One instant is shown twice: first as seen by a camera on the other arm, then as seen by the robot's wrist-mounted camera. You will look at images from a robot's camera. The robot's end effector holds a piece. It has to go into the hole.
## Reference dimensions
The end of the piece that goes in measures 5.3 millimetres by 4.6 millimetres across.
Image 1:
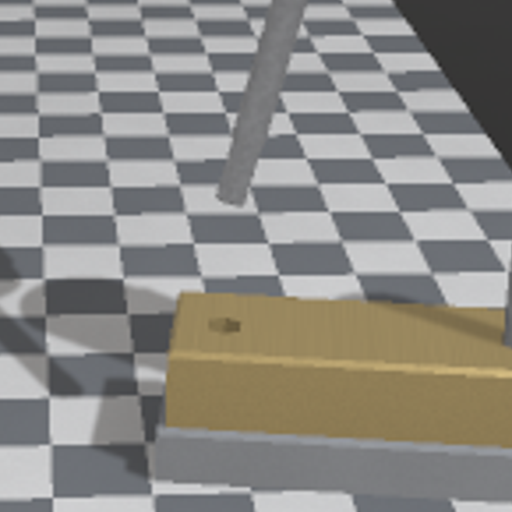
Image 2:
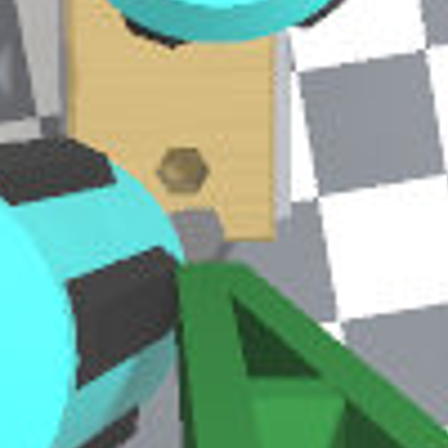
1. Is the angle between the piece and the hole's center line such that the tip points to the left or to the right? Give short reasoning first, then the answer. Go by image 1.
Tip at (229, 201)
30 mm back along its center line: (285, 15)
If it were straight, that would be at (237, 15)
The difference has a component of 48.4 px to the right
At about 6.69 px/mm, that's 48.4 / 6.69 = 7.2 mm
Its tail end leans asin(7.2 / 30) = 14° that way, so its tip points to the left
Answer: Left
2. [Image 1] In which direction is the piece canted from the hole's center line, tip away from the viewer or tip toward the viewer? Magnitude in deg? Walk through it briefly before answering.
If it were straight, the piece would be seen about 67° from end-on
It's seen about 78° from end-on
Its tail end leans 78 - 67 = 11° away from the viewer, so its tip points toward the viewer
Answer: 11° toward
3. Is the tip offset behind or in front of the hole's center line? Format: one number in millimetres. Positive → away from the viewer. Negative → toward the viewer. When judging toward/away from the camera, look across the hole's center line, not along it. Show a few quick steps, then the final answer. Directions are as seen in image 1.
Image 1: tip at (229, 201), hole at (224, 325)
Image 2: tip at (200, 231), hole at (182, 171)
Let g be the gap along the axis, d the offset away from image 1's camera, and s the offset to the right in image 1
s ≈ 0.0 mm
In image 1 it looks 19.2 mm out along the axis: 0.89 g + 0.46 d = 19.2
In image 2 it looks 1.1 mm across the axis (right is positive): -1.0 d + 0.06 s = 1.1
Solving: g = 22.1 mm, d = -1.1 mm
Answer: -1.1
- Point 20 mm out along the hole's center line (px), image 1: (229, 211)
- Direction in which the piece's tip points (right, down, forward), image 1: [-0.27, 0.94, 0.21]
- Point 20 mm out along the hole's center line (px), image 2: (188, 226)
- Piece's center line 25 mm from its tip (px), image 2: (154, 249)
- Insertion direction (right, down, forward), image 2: [0.01, -0.14, 0.99]
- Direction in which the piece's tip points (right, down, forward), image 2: [0.21, 0.10, 0.97]
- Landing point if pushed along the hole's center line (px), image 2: (193, 170)
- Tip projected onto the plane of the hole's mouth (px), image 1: (224, 328)
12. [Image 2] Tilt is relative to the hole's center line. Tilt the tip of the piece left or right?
Left
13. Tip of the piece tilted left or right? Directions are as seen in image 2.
Right
